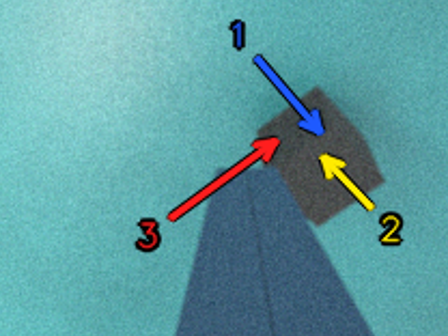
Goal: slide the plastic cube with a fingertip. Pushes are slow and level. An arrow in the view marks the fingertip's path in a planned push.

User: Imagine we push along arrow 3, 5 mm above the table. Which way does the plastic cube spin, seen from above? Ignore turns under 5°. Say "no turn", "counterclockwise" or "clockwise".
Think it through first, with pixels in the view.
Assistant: The push goes from (171, 217) to (274, 141).
In the view, it goes mostly right.
The center of mass is at (317, 154). Projected to the push's height, it's at (312, 140).
The push's line passes above the center of mass.
Pushing right, above the center of mass, turns it clockwise.
Answer: clockwise
